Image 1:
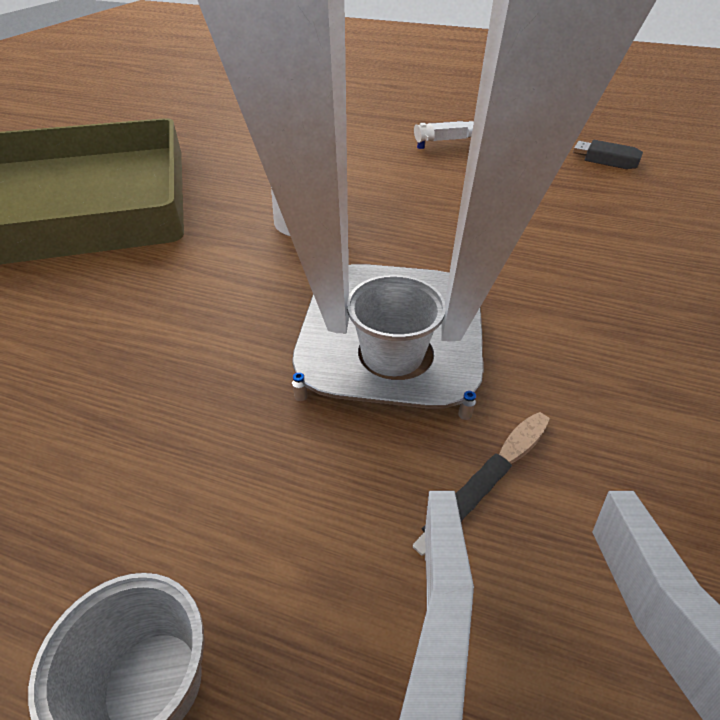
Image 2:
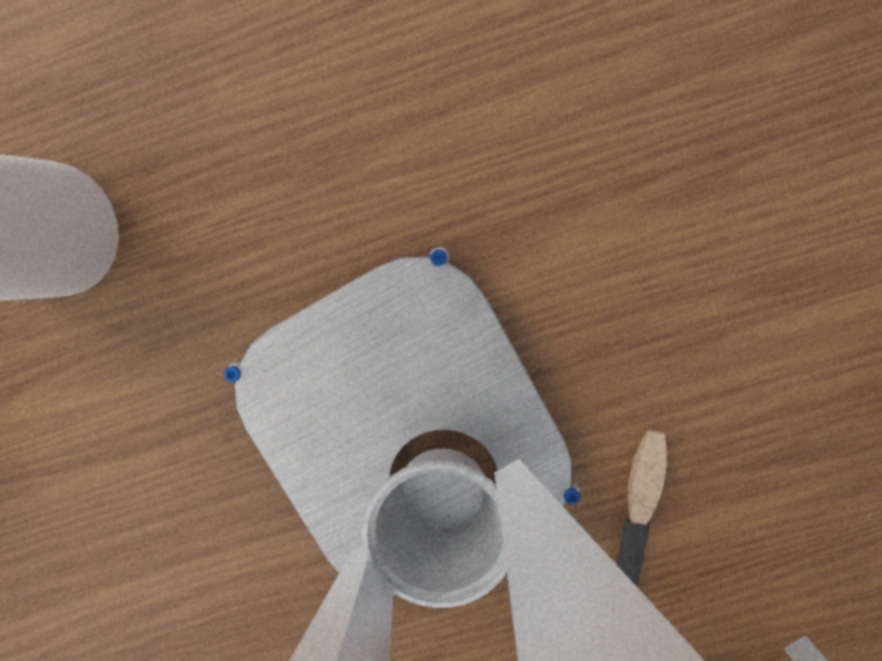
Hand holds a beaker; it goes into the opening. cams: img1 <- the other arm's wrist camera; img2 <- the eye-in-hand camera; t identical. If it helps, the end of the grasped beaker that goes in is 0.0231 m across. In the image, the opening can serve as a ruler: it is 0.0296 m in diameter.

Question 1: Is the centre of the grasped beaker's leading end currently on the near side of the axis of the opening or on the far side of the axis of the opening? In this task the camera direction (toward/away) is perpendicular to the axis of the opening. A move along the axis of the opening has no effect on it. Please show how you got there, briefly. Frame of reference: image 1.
Image 1: leading end at (392, 354), opening at (395, 352)
Image 2: leading end at (443, 490), opening at (443, 482)
Let g be the gap along the axis, d the offset away from image 1's camera, and s the offset to the right in image 1
s ≈ -1.2 mm
In image 1 it looks -1.0 mm out along the axis: 0.72 g + 0.69 d = -1.0
In image 2 it looks 1.9 mm out along the axis: 0.41 g - 0.73 d - 0.54 s = 1.9
Solving: g = 0.2 mm, d = -1.6 mm
Answer: Near side
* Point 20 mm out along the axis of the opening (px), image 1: (399, 311)
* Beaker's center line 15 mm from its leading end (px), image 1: (394, 324)
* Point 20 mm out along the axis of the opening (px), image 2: (440, 518)
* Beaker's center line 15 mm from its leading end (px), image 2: (440, 516)
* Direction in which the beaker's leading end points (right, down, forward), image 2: [0.04, -0.15, 0.99]
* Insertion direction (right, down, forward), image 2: [0.04, -0.15, 0.99]
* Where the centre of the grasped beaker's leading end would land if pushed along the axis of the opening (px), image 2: (443, 489)
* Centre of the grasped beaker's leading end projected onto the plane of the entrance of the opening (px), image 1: (392, 354)
